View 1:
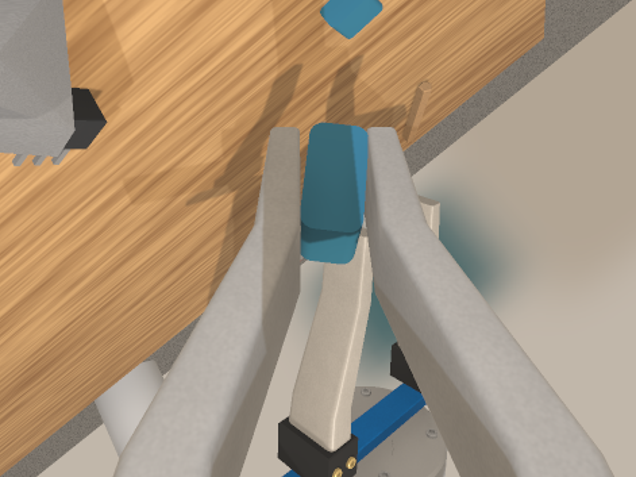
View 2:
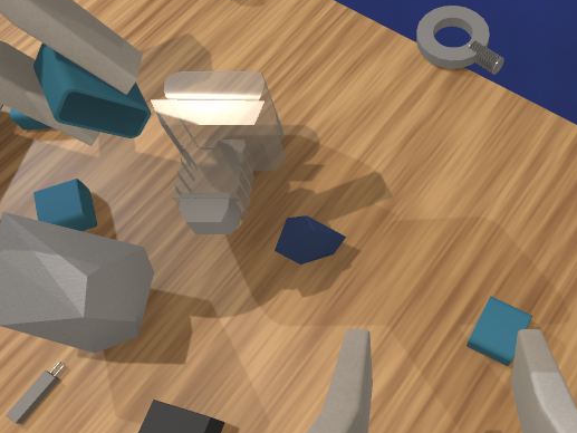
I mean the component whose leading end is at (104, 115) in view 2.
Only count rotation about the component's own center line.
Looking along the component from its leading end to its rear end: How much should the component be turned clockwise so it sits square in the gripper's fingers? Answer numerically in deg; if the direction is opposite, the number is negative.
7
